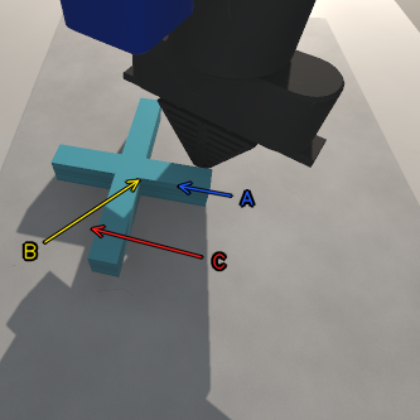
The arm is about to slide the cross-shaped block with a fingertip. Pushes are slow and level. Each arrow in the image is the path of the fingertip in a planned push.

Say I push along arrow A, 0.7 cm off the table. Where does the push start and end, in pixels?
From [230, 195] to [179, 186]

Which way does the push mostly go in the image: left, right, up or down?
left

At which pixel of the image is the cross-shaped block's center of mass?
[131, 174]

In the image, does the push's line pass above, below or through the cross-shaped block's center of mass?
Through it

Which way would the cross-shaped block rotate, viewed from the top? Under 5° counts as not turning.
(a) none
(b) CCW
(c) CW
a
